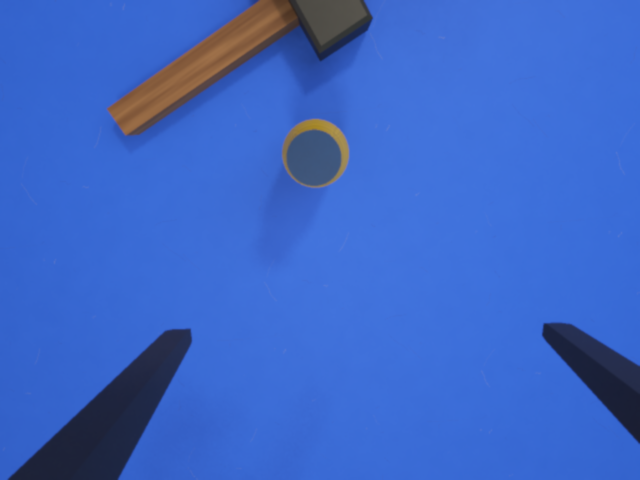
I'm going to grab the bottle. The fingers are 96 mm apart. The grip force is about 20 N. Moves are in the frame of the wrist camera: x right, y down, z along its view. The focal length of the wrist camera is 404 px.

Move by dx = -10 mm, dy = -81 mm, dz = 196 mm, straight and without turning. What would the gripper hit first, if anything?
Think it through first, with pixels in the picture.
Path of the gripper's tip: (365, 332) to (323, 166)
Height above the table: 226 mm to 15 mm
Nothing is in the way.
Answer: Nothing

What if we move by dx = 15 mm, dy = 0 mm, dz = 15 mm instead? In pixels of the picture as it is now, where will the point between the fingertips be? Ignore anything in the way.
(409, 320)

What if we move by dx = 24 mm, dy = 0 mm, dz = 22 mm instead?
(430, 316)

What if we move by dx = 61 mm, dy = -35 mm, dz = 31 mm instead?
(529, 212)

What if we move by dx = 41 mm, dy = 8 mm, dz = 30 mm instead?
(474, 336)

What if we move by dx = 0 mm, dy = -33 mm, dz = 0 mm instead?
(365, 212)

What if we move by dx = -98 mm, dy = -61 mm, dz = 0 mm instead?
(7, 109)

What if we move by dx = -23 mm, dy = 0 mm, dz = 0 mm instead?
(282, 332)

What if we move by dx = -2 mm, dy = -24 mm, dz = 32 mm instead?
(348, 243)
